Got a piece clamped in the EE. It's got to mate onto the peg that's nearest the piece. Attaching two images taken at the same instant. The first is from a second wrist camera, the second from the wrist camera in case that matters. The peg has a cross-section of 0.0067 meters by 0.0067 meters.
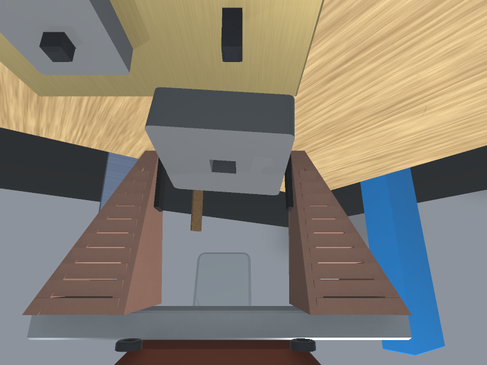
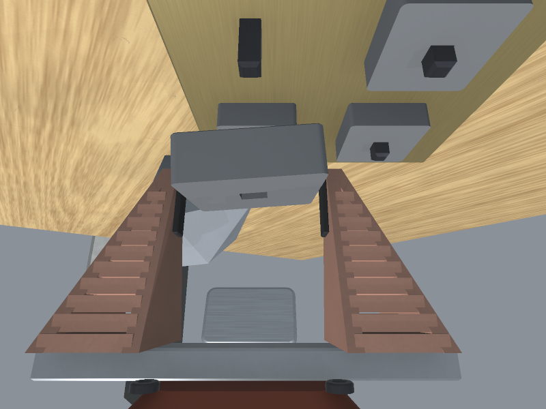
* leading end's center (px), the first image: (227, 132)
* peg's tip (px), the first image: (232, 57)
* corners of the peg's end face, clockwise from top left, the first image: (225, 52), (238, 52), (238, 62), (225, 62)
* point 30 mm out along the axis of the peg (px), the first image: (230, 139)
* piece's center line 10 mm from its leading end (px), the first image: (223, 161)
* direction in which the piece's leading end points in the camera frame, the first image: [0.07, -0.90, 0.43]
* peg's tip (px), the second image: (249, 72)
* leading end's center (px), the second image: (251, 154)
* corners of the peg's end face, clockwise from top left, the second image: (241, 67), (256, 67), (257, 77), (243, 77)
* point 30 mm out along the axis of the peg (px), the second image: (247, 162)
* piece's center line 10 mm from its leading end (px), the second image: (253, 189)
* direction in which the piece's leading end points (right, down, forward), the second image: [-0.07, -0.98, 0.19]
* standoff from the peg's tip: 27 mm
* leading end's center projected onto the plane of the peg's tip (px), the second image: (253, 72)
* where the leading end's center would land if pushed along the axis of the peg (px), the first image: (228, 57)
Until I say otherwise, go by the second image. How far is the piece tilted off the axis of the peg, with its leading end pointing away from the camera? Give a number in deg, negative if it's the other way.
-7
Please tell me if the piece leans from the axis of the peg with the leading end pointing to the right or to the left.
left
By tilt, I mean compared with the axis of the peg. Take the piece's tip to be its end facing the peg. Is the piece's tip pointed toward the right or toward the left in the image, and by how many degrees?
Toward the left, 5°
